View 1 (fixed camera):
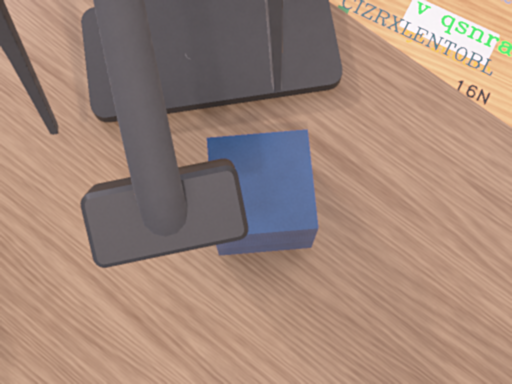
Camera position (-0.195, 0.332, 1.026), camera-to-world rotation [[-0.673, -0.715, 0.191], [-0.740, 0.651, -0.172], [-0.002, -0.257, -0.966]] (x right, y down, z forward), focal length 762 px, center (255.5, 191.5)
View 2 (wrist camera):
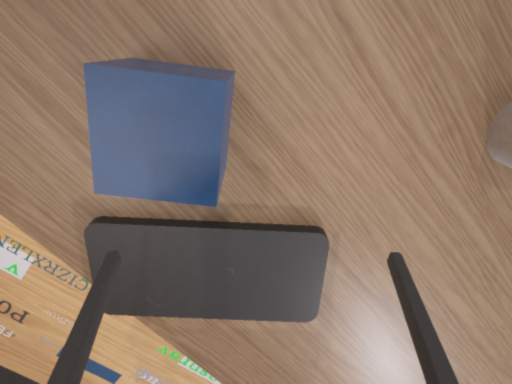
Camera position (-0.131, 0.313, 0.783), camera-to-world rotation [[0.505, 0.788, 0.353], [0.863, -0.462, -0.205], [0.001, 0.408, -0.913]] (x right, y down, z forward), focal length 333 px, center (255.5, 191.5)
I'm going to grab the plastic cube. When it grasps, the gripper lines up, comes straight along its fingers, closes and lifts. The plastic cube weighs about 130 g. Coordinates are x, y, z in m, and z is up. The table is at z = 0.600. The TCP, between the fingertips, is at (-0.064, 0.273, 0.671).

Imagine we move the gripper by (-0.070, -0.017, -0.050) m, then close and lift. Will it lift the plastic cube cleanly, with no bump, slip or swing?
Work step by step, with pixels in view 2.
Open fingertips: (34, 102) and (262, 104)
Their height above the table: 0.021 m
Way in: clear.
The fingers overlap it by 0.035 m from their tips.
Width at the pads: 0.052 m
Once gripped, the pads press on it head-on.
Weight: about 130 g
Center of mass: (171, 126)
The pads can hold that.
Answer: Yes.
